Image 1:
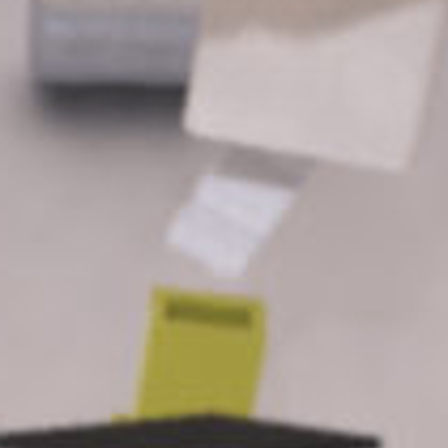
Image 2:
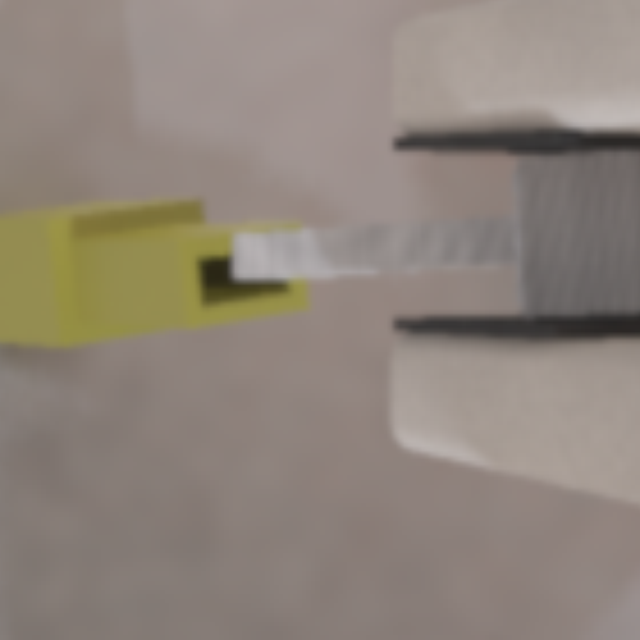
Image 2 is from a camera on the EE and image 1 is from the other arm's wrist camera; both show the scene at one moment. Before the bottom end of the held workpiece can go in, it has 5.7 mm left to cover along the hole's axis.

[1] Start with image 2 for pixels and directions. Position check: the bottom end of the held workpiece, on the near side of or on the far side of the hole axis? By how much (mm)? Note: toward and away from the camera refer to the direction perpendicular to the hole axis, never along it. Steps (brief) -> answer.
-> Image 2: tip at (262,256), hole at (245,275)
Image 1: tip at (199,255), hole at (208,312)
Let g be the gap along the axis, d the offset away from image 2's camera, and s the offset downward in image 2
s ≈ -1.6 mm
In image 2 it looks 1.3 mm out along the axis: 0.53 g + 0.85 d + 0.01 s = 1.3
In image 1 it looks 5.6 mm out along the axis: 0.82 g - 0.02 d - 0.57 s = 5.6
Solving: g = 5.7 mm, d = -2.0 mm
Answer: near side, 2.0 mm

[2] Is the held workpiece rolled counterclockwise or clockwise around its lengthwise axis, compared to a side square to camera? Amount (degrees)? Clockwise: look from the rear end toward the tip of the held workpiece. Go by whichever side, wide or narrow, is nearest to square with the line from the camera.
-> clockwise, 2°

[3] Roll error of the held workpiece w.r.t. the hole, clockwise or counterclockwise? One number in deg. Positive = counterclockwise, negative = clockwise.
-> -7

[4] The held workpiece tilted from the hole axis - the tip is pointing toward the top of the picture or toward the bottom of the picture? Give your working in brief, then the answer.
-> Tip at (262,256)
30 mm back along its center line: (594,236)
If it were straight, that would be at (494,260)
The difference has a component of 28.0 px toward the top of the picture
At about 13.93 px/mm, that's 28.0 / 13.93 = 2.0 mm
Its rear end leans asin(2.0 / 30) = 4° that way, so its tip points toward the bottom of the picture
Answer: down

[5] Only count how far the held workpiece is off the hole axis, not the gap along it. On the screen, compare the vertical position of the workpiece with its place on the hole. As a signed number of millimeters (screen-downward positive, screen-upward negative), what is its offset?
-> -1.6 mm

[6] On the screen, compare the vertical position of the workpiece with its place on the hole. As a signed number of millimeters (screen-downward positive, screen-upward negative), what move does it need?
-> +1.6 mm

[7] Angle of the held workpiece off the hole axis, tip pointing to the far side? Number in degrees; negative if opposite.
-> -22

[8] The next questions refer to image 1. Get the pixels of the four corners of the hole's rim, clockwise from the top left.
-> (167,297), (249,306), (250,328), (167,318)

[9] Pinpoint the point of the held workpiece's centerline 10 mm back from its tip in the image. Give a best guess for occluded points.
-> (249,184)

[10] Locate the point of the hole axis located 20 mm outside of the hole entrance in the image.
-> (237,150)

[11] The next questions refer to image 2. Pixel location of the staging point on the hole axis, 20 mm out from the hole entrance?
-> (386,279)

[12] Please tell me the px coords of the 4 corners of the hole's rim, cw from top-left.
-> (198,258), (286,245), (290,291), (203,305)

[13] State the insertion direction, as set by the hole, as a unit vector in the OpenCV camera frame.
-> [-0.61, -0.01, 0.79]

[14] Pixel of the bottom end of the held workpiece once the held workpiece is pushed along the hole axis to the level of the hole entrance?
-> (224,255)

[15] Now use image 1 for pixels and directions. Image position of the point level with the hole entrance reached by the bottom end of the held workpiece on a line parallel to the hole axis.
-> (191,300)
